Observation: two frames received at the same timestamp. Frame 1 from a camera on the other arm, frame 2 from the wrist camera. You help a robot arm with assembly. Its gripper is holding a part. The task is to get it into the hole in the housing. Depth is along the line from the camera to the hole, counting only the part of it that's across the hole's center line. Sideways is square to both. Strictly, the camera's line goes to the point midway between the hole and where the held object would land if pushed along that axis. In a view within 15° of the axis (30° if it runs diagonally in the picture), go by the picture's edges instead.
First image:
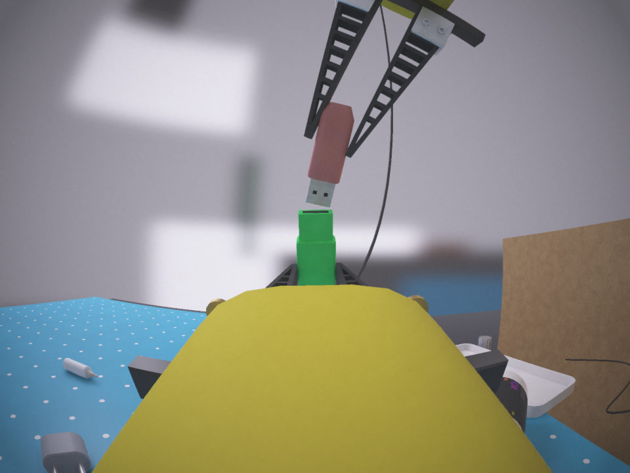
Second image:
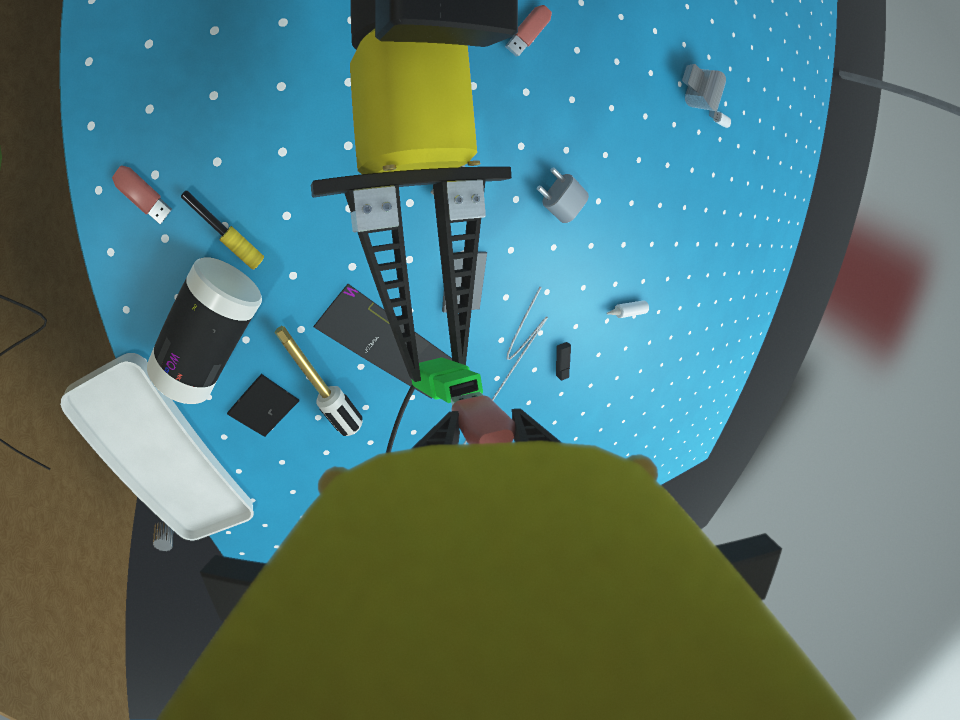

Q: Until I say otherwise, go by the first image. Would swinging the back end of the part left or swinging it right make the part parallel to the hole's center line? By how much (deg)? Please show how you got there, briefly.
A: Tip at [317, 203]
30 mm back along its center line: [331, 143]
If it were straight, that would be at [316, 141]
The difference has a component of 15.1 px right
At about 2.16 px/mm, that's 15.1 / 2.16 = 7.0 mm
Its back end leans asin(7.0 / 30) = 13° that way, so its tip points left
Final answer: left, 13 deg
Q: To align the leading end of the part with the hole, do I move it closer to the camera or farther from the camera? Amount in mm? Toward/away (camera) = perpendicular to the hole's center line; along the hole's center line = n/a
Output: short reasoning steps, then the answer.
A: The first image: tip at [317, 203], hole at [315, 211]
The second image: tip at [466, 399], hole at [464, 388]
Let g be the gap along the axis, d the offset away from the first image's camera, and s the offset to the right in the first image
s ≈ 1.1 mm
In the first image it looks 3.8 mm out along the axis: 0.97 g + 0.25 d = 3.8
In the second image it looks 3.8 mm across the axis (down is positive): 0.8 d + 0.6 s = 3.8
Solving: g = 2.9 mm, d = 3.9 mm
Final answer: closer, 3.9 mm
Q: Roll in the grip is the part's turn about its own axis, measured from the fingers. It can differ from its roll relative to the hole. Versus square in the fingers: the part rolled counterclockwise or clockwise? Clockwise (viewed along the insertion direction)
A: counterclockwise
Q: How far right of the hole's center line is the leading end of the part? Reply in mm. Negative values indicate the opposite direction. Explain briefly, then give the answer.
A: Tip at [317, 203], hole at [315, 211]
Gap along the axis ≈ 3.0 mm
Pushed straight in, it lands at [317, 209]
Its miss has a component of 2.2 px right
Scale that way ≈ 2.08 px/mm
Offset = 2.2 / 2.08 = 1.1 mm
Final answer: 1.1
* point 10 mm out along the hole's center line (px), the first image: [315, 190]
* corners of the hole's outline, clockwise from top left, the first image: [302, 210], [328, 210], [328, 212], [302, 213]
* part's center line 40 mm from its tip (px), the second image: [489, 430]
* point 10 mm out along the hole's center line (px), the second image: [474, 393]
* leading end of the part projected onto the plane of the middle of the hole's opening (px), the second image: [463, 398]
